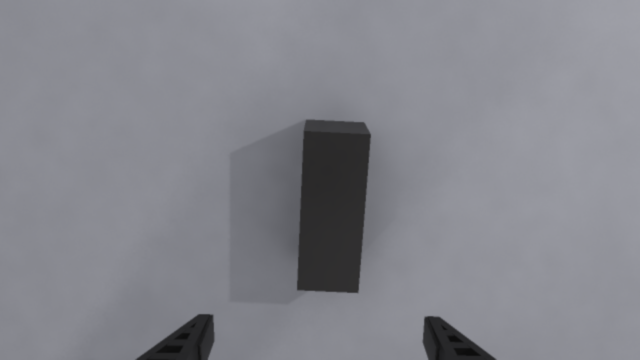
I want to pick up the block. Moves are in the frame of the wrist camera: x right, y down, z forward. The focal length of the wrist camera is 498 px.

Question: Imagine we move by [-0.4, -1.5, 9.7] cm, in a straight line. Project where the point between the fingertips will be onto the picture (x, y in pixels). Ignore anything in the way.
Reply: [310, 244]

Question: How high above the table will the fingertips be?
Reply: 3.7 cm

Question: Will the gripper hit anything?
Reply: No.
